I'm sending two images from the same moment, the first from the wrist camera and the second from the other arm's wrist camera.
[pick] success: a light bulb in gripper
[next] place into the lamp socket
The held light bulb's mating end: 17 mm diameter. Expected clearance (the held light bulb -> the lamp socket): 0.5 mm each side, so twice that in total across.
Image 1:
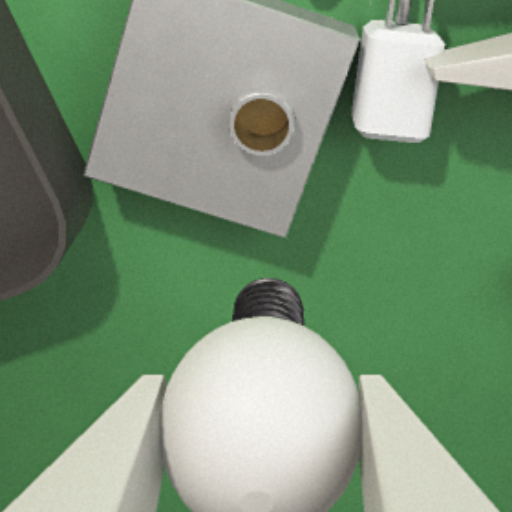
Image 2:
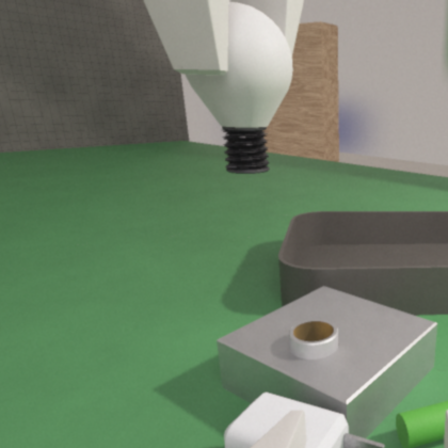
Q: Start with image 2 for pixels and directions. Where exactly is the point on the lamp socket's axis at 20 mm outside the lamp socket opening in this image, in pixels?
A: [312, 290]
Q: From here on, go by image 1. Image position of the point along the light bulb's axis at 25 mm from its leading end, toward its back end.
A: [264, 373]
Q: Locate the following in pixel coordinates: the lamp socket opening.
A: [261, 125]
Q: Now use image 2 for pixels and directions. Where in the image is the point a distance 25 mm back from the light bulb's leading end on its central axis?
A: [242, 103]
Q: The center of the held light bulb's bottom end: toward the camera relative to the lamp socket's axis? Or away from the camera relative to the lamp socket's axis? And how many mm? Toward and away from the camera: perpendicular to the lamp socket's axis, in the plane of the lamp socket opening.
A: 7.3 mm away
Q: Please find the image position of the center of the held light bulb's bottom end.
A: [248, 170]
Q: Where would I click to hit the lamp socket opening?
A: [313, 330]
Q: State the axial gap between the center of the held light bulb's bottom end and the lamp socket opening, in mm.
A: 70.5
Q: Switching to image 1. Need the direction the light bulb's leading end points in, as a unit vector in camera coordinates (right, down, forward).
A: [0.00, -0.29, 0.96]
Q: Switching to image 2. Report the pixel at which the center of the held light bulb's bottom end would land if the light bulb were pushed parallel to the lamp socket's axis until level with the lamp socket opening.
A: [261, 328]
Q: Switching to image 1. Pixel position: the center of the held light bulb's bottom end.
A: [268, 307]
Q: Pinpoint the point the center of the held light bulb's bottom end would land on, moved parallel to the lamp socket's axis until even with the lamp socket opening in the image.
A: [275, 191]
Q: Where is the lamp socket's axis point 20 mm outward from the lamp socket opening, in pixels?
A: [258, 145]
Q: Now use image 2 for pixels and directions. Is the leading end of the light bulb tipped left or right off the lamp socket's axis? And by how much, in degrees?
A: 0°
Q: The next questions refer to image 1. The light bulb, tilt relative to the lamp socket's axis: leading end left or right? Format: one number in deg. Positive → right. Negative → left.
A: 0
